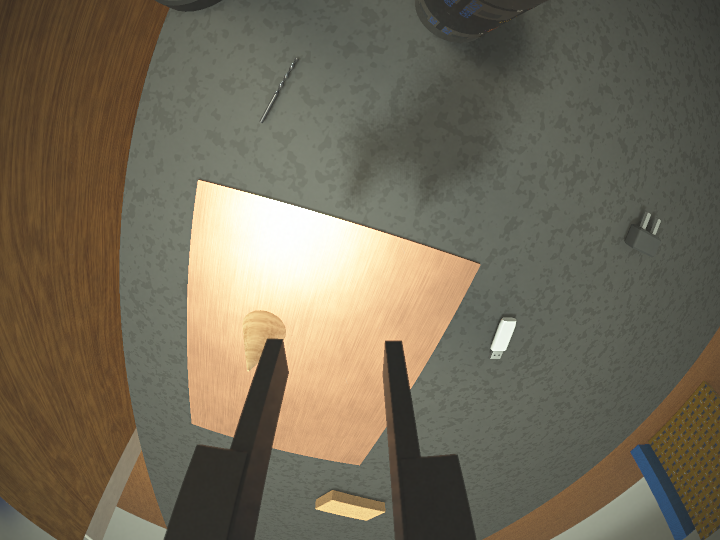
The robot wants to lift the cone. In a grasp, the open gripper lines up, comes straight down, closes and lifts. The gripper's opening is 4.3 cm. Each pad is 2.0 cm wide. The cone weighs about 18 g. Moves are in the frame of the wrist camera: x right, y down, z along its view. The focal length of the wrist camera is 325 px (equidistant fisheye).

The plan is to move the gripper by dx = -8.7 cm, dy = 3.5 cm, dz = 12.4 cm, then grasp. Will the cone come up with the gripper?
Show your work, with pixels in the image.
Open fingertips: [223, 352] and [269, 355]
Their height above the table: 3.7 cm
Way in: clear.
The fingers overlap it by 2.0 cm from their tips.
Width at the pads: 1.5 cm
Once gripped, the pads press on it about 20° from head-on.
Weight: about 18 g
Center of mass: [260, 338], 0.0 cm horizontally from the middle of where it's gripped
The pads can hold that.
Answer: Yes.

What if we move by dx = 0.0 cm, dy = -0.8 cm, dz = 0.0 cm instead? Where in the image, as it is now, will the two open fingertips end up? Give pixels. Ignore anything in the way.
[285, 337] and [383, 338]

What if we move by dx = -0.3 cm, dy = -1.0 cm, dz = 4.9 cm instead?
[299, 318] and [372, 319]

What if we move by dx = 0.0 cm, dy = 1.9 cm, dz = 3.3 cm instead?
[300, 373] and [378, 374]

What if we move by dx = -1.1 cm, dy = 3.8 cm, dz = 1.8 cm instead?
[276, 413] and [358, 416]

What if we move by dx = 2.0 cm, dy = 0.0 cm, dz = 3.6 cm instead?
[336, 339] and [415, 339]

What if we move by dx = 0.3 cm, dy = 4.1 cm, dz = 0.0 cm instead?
[298, 436] and [389, 438]

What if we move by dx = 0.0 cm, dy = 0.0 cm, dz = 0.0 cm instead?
[286, 355] and [383, 357]

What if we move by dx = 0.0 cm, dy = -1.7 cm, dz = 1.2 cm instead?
[291, 313] and [382, 314]
